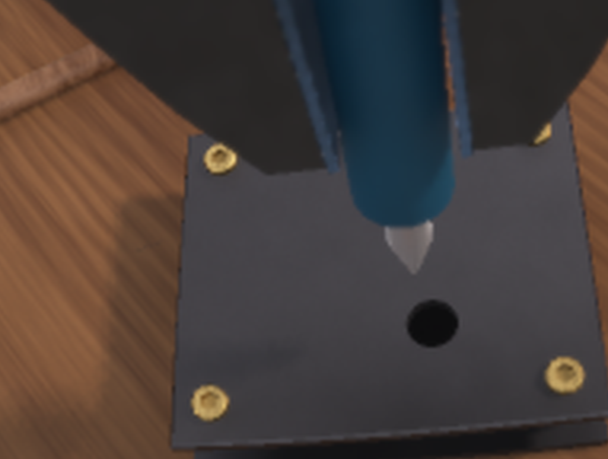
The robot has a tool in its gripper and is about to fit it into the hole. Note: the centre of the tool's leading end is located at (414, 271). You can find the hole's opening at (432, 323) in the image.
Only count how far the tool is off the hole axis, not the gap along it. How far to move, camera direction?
1 mm toward the camera.
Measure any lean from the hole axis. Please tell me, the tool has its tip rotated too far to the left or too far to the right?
Too far to the left.
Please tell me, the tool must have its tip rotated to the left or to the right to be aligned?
To the right.
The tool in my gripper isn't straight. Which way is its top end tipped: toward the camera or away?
Away from the camera.
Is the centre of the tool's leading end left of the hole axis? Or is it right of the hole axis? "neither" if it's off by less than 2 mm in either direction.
neither
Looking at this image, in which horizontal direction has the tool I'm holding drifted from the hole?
To the left.
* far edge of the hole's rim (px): (426, 300)
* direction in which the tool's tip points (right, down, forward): [0.04, 0.64, 0.77]
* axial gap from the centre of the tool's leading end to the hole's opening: 14 mm
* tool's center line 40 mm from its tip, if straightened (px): (367, 67)
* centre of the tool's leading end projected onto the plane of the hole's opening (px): (425, 317)
